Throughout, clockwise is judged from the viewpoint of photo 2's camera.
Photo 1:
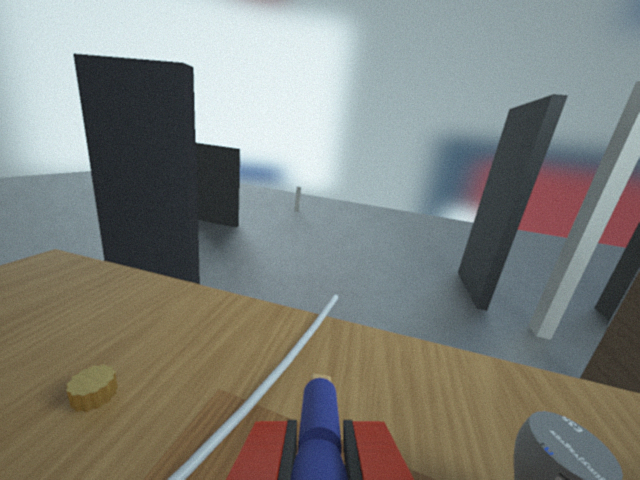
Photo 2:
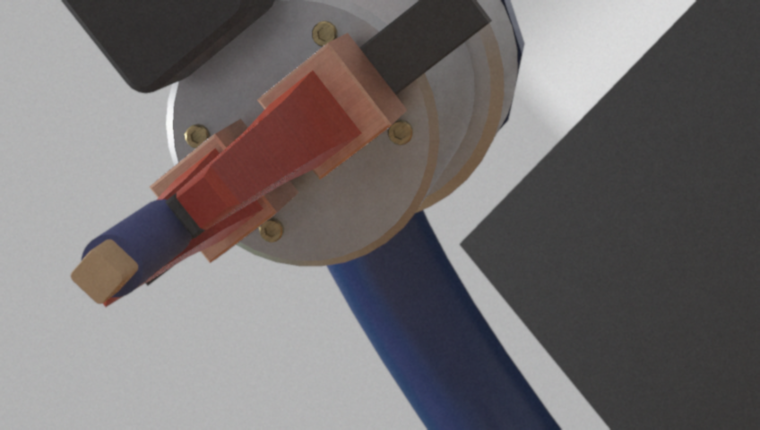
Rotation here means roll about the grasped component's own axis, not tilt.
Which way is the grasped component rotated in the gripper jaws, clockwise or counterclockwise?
counterclockwise
